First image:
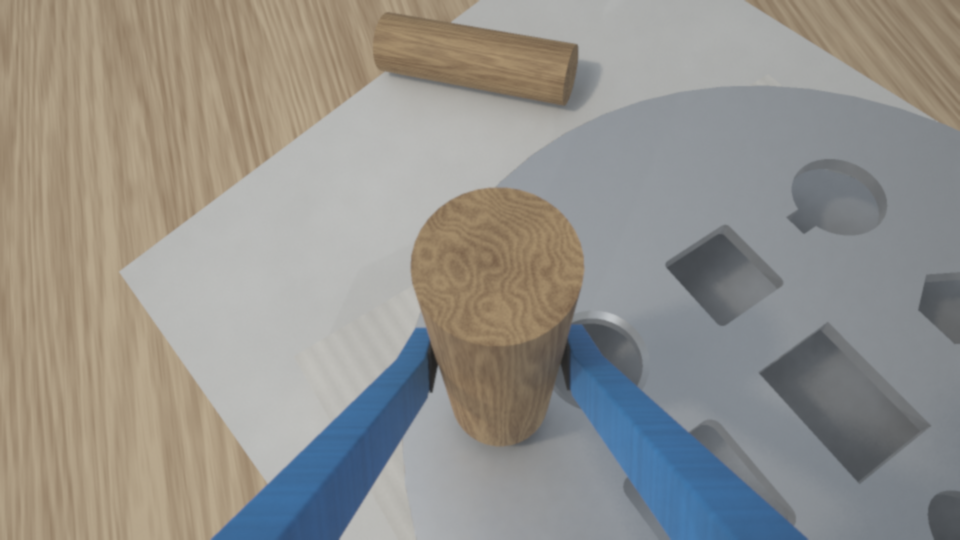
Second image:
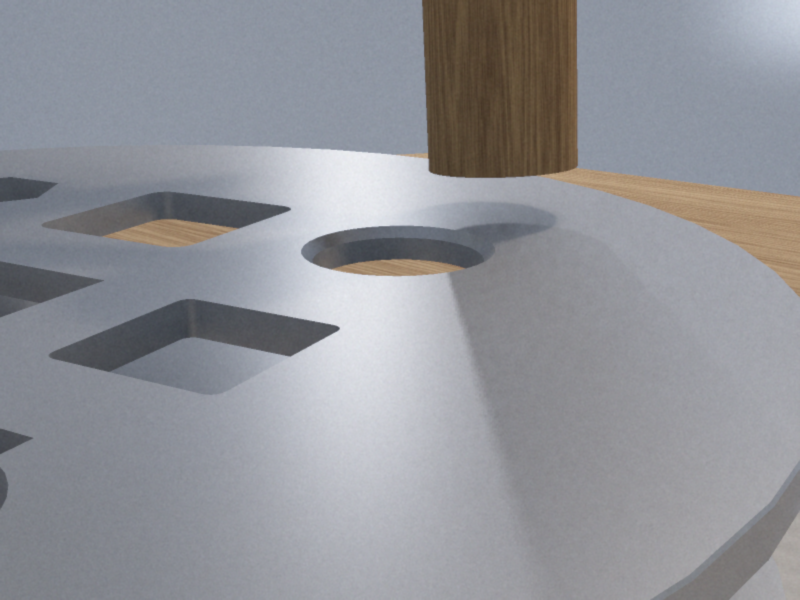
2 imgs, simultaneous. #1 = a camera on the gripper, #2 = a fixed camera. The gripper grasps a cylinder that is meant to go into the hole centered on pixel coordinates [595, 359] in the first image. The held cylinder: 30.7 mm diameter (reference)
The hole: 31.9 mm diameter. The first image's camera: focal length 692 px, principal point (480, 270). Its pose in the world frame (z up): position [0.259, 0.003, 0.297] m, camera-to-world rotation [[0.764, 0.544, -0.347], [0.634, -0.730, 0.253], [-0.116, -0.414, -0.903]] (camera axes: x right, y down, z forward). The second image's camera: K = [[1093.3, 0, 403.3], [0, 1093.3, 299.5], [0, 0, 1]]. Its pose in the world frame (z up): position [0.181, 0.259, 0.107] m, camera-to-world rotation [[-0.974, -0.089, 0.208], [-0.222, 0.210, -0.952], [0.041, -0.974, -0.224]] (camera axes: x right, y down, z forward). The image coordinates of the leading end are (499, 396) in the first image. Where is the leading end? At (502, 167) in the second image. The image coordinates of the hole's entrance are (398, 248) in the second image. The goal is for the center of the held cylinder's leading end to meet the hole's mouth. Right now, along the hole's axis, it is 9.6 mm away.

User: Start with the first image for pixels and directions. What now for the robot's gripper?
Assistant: Tilt the cylinder's back end 4.2 deg farther from the camera, pivoting on its leading end. Move the cylinder 0.0285 m right and 0.0214 m farther from the camera. Then guide it straight in.
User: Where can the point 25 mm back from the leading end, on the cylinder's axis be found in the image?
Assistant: (499, 376)
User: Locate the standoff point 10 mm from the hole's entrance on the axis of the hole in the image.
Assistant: (599, 348)
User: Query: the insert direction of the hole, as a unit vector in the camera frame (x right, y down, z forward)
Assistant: [0.04, 0.46, 0.89]
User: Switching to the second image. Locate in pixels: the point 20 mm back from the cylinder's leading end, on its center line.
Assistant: (500, 69)
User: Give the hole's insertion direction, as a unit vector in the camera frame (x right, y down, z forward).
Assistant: [0.01, 0.95, 0.31]
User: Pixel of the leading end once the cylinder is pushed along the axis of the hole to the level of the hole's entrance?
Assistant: (501, 213)
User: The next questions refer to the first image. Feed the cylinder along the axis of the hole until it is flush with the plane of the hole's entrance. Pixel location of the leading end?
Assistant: (500, 405)
